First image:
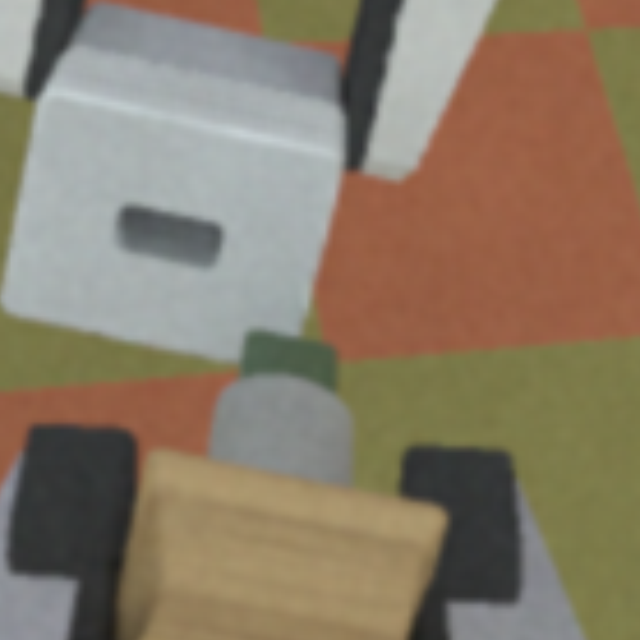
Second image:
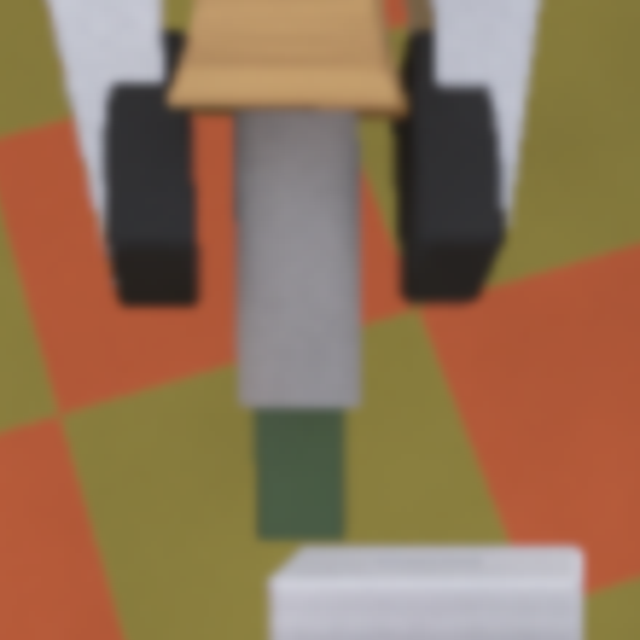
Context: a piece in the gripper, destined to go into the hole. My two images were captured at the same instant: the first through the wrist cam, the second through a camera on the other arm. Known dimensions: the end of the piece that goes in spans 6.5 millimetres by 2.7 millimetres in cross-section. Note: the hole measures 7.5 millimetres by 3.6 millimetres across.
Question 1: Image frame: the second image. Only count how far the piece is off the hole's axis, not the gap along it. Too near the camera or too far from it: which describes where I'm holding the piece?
Too far from it.
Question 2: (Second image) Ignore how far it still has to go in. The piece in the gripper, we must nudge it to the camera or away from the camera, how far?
To the camera, 7.1 mm.
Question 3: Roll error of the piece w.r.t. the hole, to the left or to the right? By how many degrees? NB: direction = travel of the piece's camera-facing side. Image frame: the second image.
Right, 1°
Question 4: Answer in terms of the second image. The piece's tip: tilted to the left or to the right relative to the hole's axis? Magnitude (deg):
Left, 1°
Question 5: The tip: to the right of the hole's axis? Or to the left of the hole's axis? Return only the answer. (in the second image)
Left
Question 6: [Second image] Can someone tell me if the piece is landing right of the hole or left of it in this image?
It's landing left of it.
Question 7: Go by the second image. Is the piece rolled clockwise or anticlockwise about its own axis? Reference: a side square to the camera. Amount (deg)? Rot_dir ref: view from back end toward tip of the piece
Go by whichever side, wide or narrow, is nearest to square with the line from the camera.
Can't tell exactly from this view: probably between 19° clockwise and 12° anticlockwise. I'd look again from closer, or from another side.
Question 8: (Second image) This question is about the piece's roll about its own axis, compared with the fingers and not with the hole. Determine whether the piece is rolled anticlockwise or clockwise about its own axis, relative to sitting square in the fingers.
Clockwise
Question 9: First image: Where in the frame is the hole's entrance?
(168, 236)
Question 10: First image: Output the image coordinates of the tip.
(289, 352)
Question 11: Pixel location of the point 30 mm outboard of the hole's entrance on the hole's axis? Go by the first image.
(115, 454)
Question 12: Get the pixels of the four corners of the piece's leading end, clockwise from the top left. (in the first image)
(247, 325), (339, 344), (331, 378), (239, 359)
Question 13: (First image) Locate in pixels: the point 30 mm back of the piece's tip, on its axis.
(269, 600)
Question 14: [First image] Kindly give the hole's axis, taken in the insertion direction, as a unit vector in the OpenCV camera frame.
[0.05, -0.30, 0.95]
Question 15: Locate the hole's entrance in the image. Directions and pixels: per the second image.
(432, 561)
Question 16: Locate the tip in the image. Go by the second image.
(301, 537)
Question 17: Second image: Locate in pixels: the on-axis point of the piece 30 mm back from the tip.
(295, 116)
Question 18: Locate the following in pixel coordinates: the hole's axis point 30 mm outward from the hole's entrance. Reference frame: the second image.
(426, 124)
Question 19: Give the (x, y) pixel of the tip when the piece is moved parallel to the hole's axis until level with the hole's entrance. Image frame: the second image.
(302, 549)
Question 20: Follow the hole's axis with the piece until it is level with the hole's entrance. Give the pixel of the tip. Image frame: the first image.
(289, 346)
